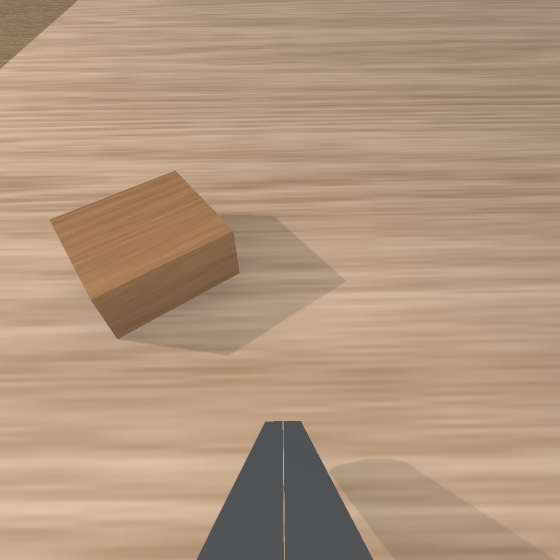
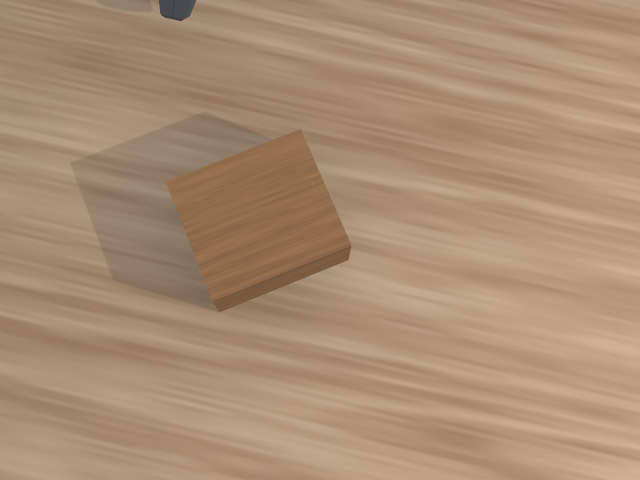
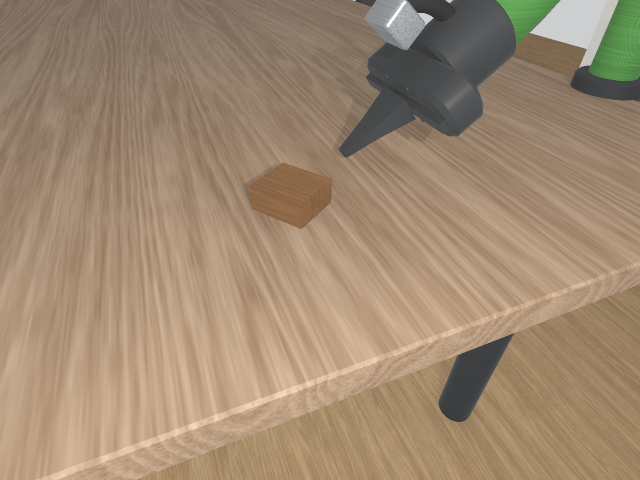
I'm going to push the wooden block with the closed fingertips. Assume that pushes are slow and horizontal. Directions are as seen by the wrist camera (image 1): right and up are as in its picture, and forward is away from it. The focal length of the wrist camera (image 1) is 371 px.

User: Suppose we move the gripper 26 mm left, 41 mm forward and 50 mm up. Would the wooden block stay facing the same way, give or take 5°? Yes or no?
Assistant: No

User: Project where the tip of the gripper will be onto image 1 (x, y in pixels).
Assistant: [209, 246]

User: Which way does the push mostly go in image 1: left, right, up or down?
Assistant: up

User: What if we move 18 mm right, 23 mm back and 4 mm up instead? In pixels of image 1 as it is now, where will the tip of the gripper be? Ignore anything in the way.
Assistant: [378, 458]
